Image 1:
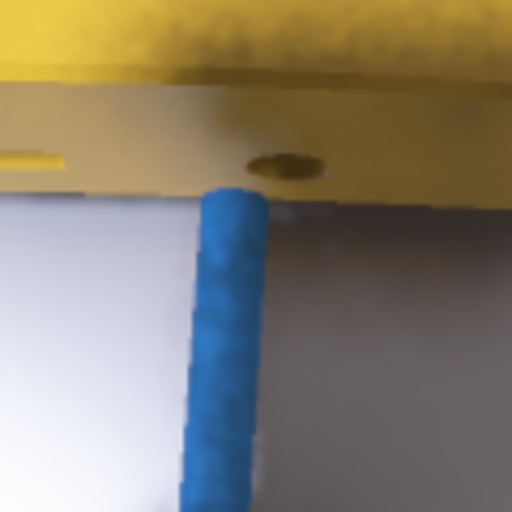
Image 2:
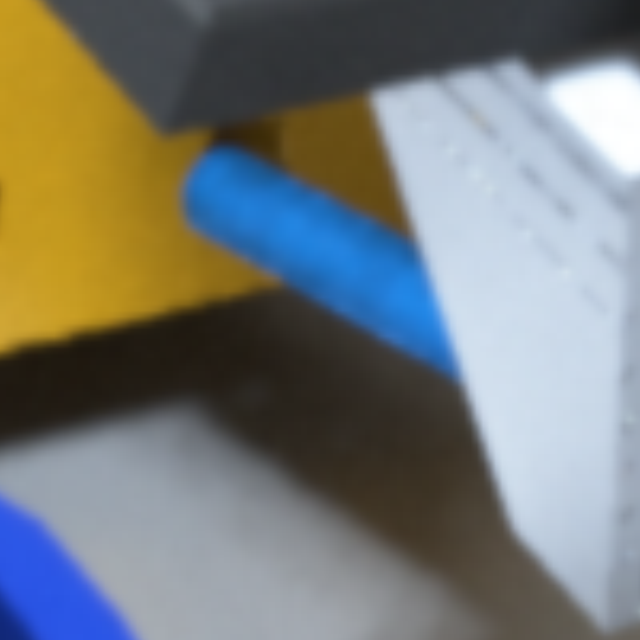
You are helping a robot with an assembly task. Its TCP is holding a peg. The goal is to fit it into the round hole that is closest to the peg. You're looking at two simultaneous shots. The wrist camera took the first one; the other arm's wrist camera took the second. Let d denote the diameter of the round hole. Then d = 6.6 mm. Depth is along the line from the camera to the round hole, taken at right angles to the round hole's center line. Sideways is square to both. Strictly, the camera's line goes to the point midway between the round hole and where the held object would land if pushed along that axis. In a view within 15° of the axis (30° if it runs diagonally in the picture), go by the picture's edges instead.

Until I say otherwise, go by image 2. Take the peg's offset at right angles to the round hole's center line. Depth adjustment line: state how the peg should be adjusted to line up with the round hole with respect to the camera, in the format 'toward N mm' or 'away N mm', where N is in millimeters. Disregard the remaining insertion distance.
away 4 mm
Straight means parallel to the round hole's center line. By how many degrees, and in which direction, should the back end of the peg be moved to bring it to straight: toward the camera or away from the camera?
3.3°, away from the camera
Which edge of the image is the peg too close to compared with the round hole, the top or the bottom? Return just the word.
bottom
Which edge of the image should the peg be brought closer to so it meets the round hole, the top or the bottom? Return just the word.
top
